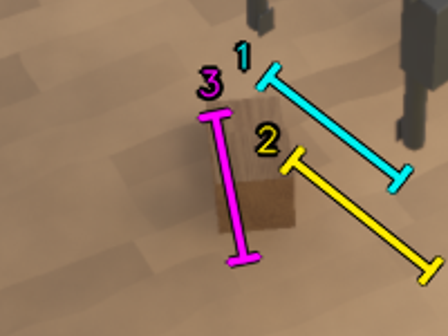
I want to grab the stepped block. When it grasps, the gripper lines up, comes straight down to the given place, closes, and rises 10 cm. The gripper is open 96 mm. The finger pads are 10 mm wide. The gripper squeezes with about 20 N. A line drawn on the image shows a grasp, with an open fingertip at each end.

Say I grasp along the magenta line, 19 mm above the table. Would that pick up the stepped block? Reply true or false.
true
